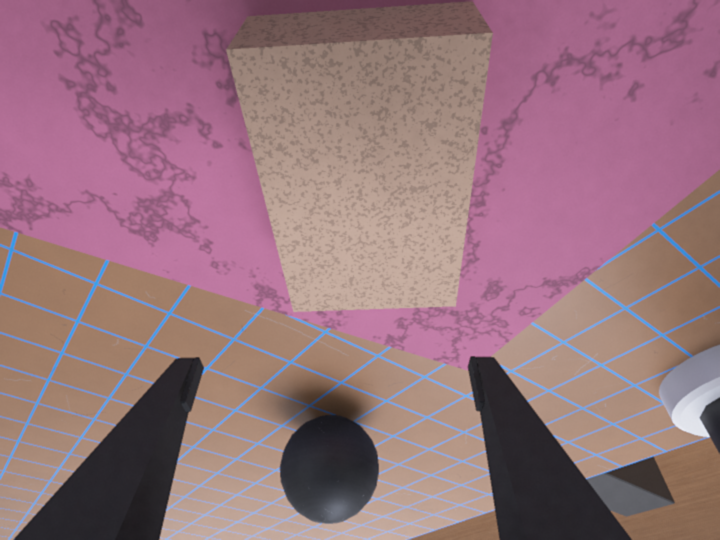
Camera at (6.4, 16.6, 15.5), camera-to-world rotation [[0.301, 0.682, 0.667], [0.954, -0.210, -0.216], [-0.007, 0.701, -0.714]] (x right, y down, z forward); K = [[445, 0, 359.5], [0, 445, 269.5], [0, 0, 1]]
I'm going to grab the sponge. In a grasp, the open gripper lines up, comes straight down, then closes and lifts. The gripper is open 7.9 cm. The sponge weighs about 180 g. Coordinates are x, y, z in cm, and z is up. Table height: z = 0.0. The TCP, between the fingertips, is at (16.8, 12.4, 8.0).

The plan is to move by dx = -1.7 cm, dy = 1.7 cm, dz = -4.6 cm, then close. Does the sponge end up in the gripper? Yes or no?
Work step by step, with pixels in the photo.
Open fingertips: (253, 210) and (488, 208)
Their height above the table: 3.4 cm
Way in: clear.
Between the pads: nothing. They close 0.4 cm short of it.
Answer: No

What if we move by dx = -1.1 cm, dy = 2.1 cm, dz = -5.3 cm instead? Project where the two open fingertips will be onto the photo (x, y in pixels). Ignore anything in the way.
(275, 208) and (497, 206)

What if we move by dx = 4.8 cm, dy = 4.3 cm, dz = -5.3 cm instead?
(379, 302) and (562, 301)

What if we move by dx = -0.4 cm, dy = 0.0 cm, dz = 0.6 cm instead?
(189, 374) and (470, 373)

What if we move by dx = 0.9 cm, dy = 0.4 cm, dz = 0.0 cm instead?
(229, 376) and (485, 375)

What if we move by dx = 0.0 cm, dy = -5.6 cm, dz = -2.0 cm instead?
(79, 340) and (300, 339)

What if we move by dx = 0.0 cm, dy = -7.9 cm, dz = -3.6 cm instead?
(50, 318) and (250, 317)

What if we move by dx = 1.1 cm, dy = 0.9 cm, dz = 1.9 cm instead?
(236, 436) and (520, 436)

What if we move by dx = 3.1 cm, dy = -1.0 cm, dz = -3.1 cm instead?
(241, 341) and (440, 340)
